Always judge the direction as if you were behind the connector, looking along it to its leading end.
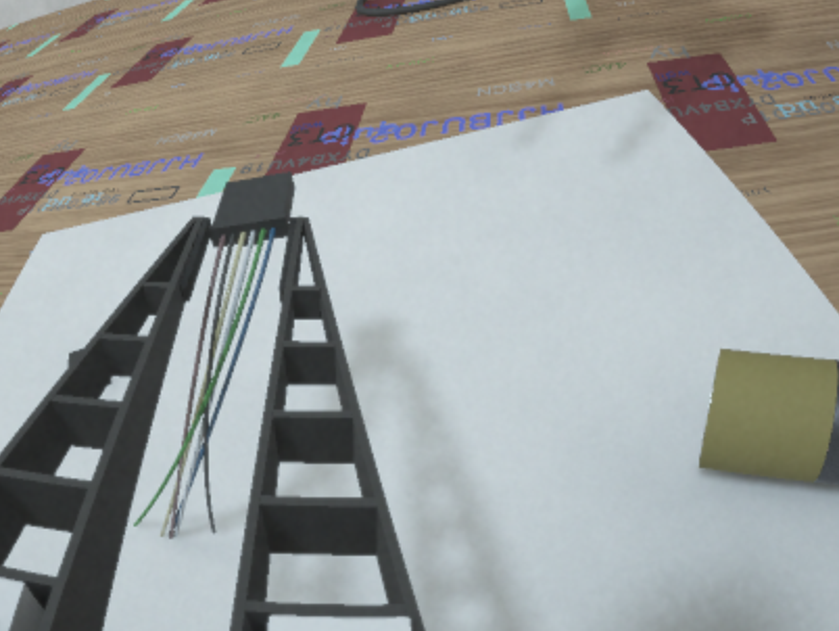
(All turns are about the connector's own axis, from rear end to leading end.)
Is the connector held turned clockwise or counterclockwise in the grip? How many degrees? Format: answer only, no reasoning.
Counterclockwise, 11°
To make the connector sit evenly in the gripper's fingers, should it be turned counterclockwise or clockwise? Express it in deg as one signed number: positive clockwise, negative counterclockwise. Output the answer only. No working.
11
